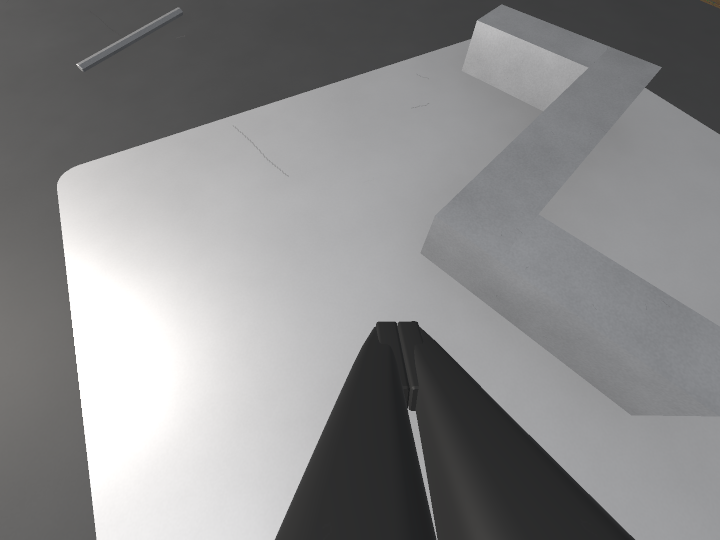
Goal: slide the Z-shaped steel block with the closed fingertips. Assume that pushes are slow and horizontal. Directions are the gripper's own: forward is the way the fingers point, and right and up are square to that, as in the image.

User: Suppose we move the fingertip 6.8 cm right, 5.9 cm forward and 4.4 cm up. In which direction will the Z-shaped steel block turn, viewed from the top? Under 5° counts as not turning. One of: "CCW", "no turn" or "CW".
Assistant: no turn
